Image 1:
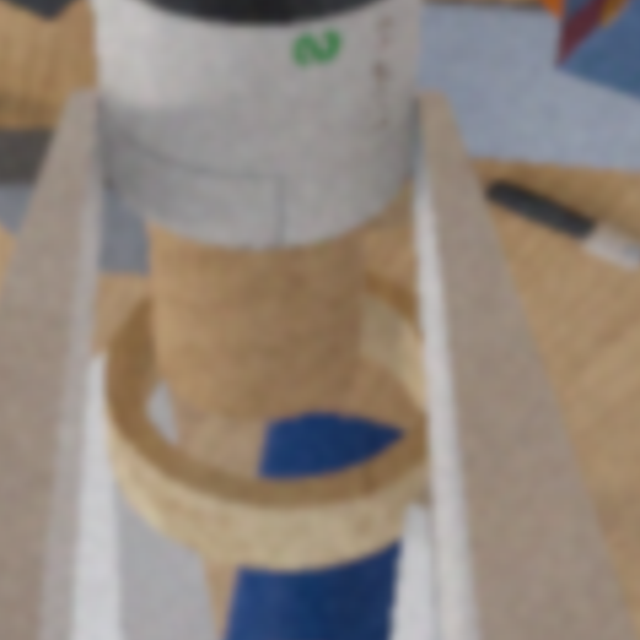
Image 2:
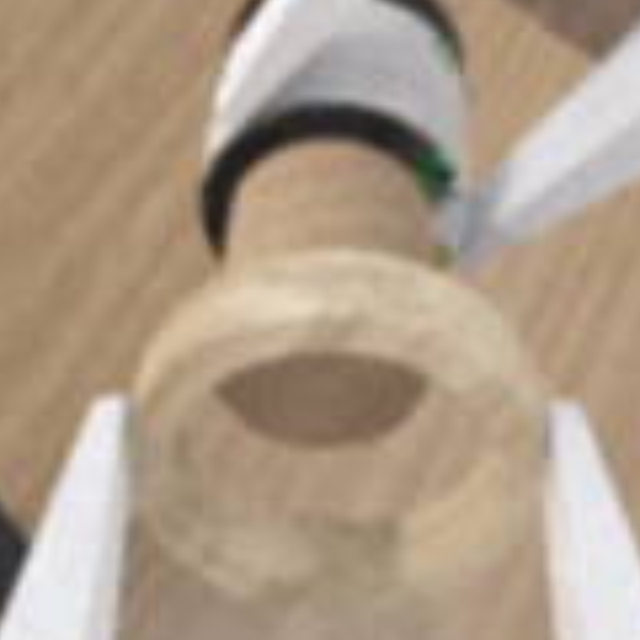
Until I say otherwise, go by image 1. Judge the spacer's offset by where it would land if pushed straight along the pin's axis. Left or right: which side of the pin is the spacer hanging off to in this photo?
right
